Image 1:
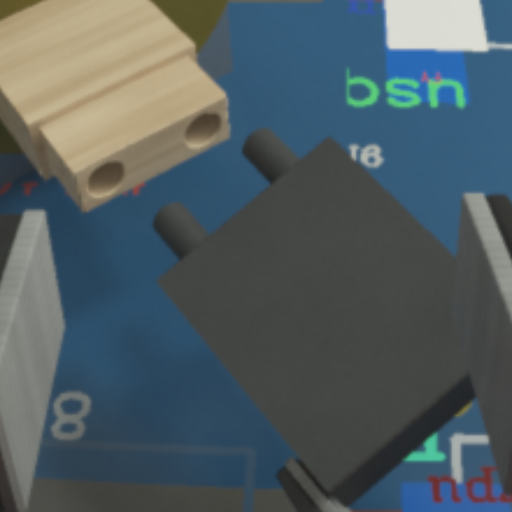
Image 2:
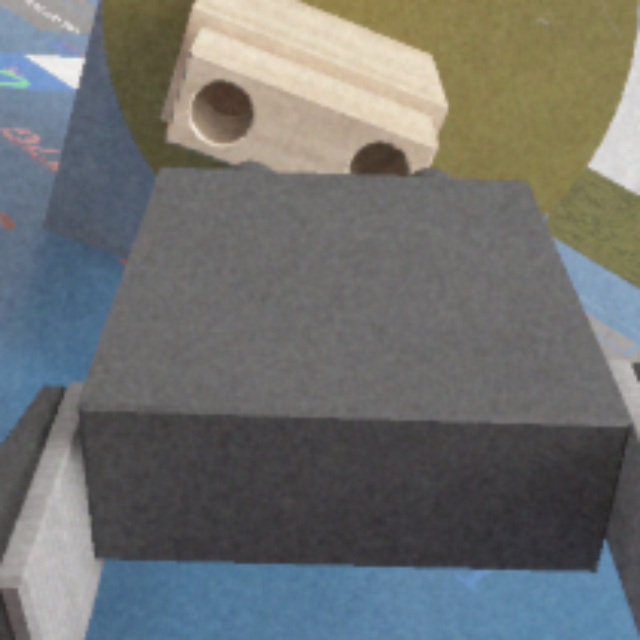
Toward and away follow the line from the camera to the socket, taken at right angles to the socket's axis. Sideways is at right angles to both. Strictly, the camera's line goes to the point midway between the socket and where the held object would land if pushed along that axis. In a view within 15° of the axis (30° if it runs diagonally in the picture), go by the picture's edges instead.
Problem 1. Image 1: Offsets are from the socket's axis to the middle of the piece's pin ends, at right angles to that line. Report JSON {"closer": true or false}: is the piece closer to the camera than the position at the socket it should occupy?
{"closer": false}
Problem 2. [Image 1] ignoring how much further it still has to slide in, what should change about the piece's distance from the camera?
make it closer
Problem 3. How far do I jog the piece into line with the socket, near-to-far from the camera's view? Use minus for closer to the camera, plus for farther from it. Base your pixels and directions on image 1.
-2.6 mm
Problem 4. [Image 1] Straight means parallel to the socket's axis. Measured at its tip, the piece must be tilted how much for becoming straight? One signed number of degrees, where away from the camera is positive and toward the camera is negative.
+2°
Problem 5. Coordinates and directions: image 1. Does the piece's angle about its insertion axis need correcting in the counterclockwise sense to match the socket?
No.
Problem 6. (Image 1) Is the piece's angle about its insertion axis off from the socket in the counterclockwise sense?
Yes.
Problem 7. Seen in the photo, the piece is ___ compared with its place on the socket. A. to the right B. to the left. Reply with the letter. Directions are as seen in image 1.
A
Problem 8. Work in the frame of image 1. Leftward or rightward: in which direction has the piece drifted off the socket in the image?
Rightward
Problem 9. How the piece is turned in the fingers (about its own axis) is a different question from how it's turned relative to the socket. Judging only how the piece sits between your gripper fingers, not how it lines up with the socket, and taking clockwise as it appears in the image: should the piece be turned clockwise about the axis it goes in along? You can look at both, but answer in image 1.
No
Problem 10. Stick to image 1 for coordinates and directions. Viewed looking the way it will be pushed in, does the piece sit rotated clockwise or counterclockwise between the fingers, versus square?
clockwise
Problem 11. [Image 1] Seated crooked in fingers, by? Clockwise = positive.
+5°
